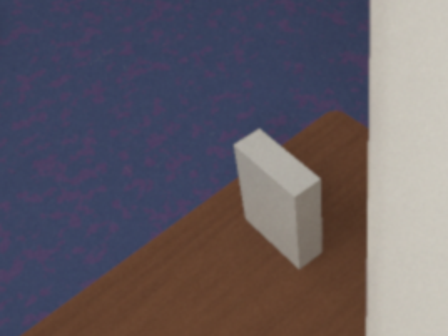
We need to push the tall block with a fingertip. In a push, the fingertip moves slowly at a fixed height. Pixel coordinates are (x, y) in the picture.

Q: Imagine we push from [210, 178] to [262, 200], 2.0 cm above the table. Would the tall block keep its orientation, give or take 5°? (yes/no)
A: yes
